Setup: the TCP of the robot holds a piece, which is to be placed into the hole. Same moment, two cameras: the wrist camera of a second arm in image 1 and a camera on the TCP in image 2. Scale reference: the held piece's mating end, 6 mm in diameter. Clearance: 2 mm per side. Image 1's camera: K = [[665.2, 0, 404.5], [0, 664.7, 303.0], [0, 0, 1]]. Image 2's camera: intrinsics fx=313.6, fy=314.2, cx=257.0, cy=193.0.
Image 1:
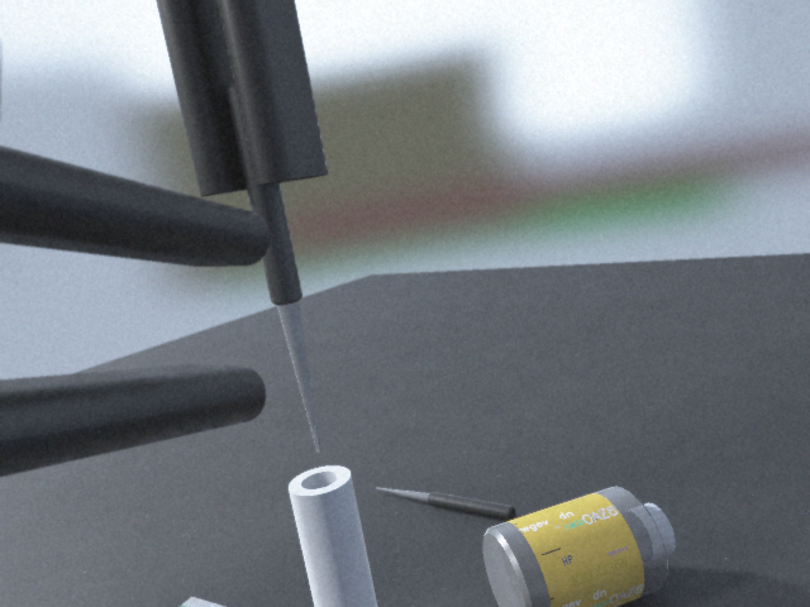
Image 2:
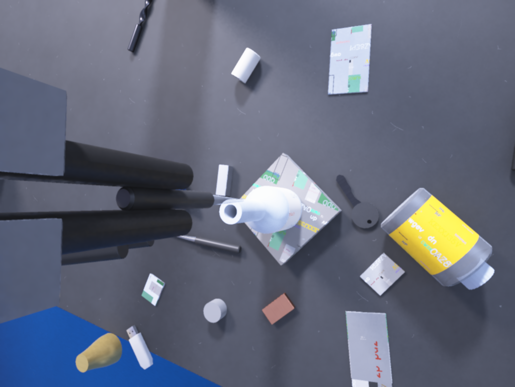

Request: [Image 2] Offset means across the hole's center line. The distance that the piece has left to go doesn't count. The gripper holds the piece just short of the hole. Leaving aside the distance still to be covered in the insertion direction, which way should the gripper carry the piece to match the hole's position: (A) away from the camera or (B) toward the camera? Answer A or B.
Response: A
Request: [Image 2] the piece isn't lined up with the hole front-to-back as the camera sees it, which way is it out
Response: forward, toward the camera
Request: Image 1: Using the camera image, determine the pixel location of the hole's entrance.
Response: (319,480)
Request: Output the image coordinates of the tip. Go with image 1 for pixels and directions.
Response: (319,452)
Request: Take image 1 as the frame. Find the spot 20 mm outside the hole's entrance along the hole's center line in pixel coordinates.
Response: (304,409)
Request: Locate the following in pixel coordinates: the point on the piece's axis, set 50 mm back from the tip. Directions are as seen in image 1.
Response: (283,281)
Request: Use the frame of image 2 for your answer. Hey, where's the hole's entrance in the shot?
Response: (230,211)
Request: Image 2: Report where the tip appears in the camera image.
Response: (243,200)
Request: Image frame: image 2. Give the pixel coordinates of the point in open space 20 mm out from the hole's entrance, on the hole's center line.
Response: (215,212)
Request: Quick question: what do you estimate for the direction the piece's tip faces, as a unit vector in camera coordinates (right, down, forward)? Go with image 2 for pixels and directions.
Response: [0.38, 0.03, 0.92]
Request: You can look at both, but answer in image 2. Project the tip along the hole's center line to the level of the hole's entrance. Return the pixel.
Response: (245,200)
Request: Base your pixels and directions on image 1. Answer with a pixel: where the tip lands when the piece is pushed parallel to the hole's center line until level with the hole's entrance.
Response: (320,460)
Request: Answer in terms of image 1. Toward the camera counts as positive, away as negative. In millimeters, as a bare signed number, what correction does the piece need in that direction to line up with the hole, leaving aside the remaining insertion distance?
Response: 13.0
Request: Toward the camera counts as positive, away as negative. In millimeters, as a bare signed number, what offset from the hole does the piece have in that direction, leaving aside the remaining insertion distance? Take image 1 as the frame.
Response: -13.0
